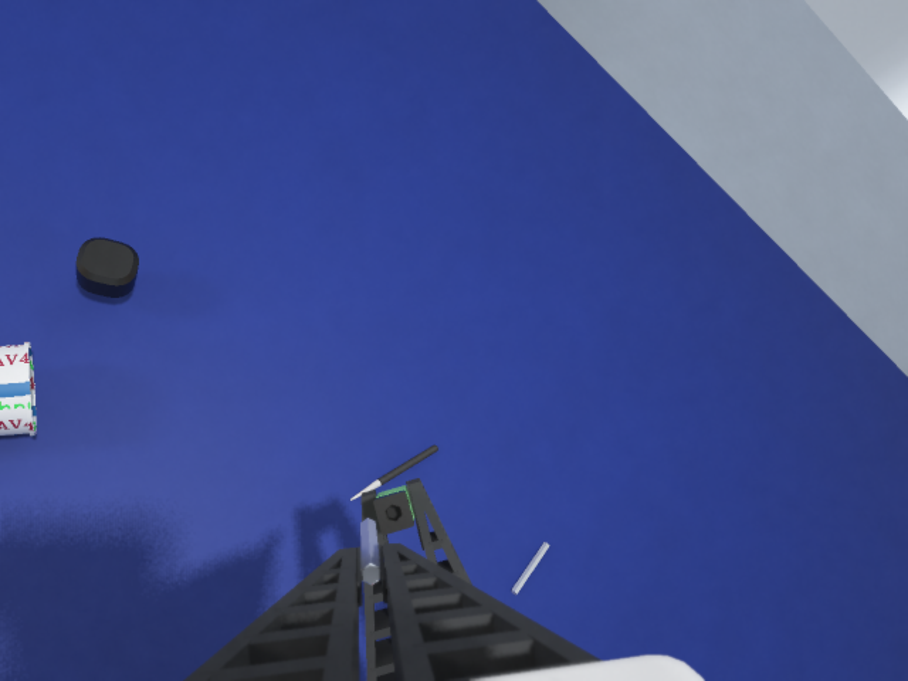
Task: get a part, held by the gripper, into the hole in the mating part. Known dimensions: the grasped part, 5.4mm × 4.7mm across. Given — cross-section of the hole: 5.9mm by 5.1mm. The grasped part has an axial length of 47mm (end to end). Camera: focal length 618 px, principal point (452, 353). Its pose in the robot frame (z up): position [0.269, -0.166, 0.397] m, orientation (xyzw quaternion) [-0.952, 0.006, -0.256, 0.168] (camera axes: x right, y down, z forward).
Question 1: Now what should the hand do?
Tilt the part's rear end 5 degrees left and 6 degrees toward the top of the picture, pivoting on its leading end. Turn it 12 degrees counterclockwise, as seen from its rear end. Move the part 7.2 mm right and 0.5 mm toward the top of the picture. Then slide it straight in.
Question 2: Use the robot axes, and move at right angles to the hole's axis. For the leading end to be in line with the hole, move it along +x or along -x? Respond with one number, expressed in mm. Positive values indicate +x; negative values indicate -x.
6.5
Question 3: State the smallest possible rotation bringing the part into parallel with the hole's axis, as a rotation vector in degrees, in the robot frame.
[-5, -5, -4]
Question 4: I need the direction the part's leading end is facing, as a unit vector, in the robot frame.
[0.35, 0.31, -0.88]
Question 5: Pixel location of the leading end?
(368, 526)
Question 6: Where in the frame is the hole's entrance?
(393, 513)
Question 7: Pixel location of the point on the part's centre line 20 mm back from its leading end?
(369, 543)
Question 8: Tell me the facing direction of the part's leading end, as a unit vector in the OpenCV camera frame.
[-0.15, 0.02, 0.99]
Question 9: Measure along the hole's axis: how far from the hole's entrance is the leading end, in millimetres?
Hard to tell when looking along the axis: probably 9 to 33 mm. A look from the side would settle it.
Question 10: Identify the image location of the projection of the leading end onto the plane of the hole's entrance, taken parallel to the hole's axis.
(373, 515)
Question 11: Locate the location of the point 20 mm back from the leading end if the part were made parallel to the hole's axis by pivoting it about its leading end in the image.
(363, 536)
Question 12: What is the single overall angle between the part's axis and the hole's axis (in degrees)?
8
